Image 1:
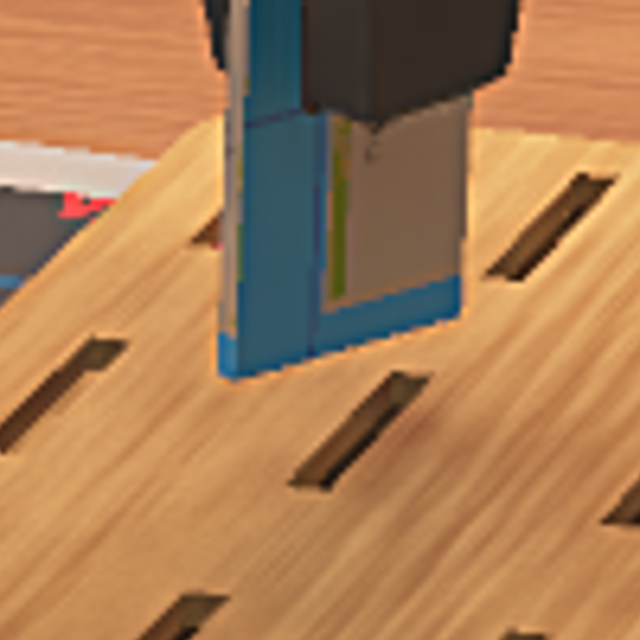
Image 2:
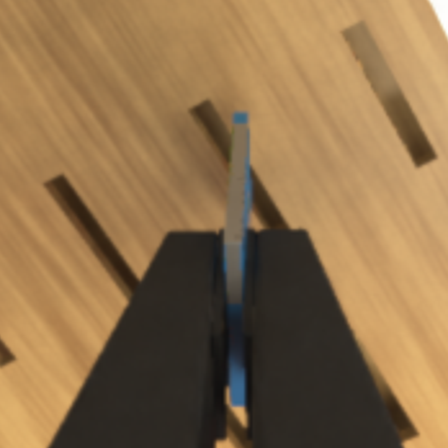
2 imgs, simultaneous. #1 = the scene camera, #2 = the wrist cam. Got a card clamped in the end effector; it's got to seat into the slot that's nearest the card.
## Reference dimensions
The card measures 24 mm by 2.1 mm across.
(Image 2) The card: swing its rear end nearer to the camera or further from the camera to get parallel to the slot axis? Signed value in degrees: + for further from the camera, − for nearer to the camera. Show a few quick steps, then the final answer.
Leading end at (243, 184)
30 mm back along its center line: (236, 318)
If it were straight, that would be at (238, 308)
The difference has a component of 9.6 px further from the camera
At about 7.07 px/mm, that's 9.6 / 7.07 = 1.4 mm
Its rear end leans asin(1.4 / 30) = 3° that way, so its leading end points nearer to the camera
Answer: -3

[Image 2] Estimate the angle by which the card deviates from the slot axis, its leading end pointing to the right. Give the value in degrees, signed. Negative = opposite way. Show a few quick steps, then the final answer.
Leading end at (243, 184)
30 mm back along its center line: (236, 318)
If it were straight, that would be at (238, 308)
The difference has a component of 1.7 px to the left
At about 8.5 px/mm, that's 1.7 / 8.5 = 0.2 mm
Its rear end leans asin(0.2 / 30) = 0° that way
Answer: 0

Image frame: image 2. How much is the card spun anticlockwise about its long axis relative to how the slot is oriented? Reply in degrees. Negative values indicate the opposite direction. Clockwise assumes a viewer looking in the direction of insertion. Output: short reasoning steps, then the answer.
Across its leading end, its midline runs from (236, 184) to (250, 184)
Matched to the slot, that would run from (237, 187) to (249, 181)
So it's rolled about 28° clockwise
Answer: -28

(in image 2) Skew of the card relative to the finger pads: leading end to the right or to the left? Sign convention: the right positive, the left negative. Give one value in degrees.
1

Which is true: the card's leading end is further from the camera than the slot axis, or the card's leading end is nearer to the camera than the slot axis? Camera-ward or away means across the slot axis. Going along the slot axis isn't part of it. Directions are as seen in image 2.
nearer

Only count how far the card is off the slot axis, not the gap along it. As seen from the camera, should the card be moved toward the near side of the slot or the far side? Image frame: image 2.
far
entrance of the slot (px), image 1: (360, 430)
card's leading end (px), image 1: (340, 347)
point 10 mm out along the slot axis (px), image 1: (360, 308)
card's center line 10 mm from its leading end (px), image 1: (345, 222)
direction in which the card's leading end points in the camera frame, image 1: [0.00, 0.85, 0.53]
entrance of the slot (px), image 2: (240, 170)
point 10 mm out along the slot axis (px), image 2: (238, 203)
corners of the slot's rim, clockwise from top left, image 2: (187, 109), (209, 98), (290, 228), (269, 238)
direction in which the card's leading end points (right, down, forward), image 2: [-0.01, -0.42, 0.91]
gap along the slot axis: 7.1 mm
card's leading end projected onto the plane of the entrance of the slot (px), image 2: (244, 161)
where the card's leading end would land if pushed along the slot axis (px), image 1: (340, 433)

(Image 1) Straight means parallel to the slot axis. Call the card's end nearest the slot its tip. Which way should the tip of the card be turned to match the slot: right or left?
Right

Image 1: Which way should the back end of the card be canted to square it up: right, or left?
It should be canted left.
